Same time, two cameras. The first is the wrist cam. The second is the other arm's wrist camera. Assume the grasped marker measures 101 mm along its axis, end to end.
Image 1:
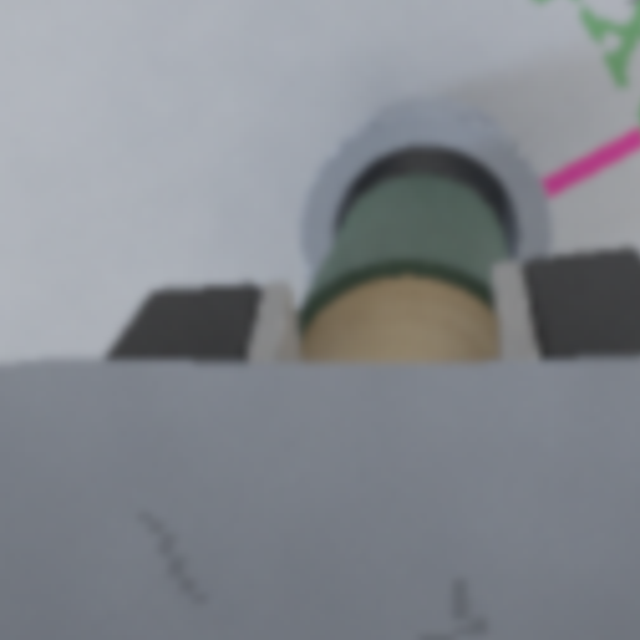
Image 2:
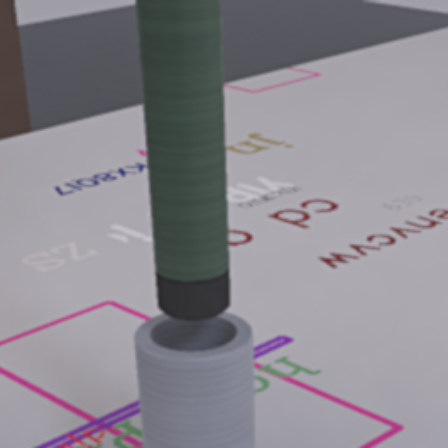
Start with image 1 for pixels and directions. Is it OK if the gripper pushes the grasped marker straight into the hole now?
Yes. It's lined up and straight, so push it straight in.

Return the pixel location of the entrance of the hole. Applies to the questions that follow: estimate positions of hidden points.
(426, 236)

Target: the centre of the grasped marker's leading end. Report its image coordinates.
(422, 247)

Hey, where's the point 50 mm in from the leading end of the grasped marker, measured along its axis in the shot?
(414, 321)

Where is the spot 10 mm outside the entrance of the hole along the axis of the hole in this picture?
(425, 246)

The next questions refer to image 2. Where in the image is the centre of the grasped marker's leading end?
(194, 307)

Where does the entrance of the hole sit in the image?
(193, 332)

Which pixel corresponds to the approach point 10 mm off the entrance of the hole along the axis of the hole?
(191, 293)

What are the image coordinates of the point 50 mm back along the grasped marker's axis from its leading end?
(182, 85)

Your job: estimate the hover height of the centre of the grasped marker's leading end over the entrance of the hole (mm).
7 mm

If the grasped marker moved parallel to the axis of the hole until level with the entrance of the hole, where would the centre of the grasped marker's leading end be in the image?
(195, 332)

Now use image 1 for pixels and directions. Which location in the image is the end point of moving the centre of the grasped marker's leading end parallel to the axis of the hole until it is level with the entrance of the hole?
(423, 240)
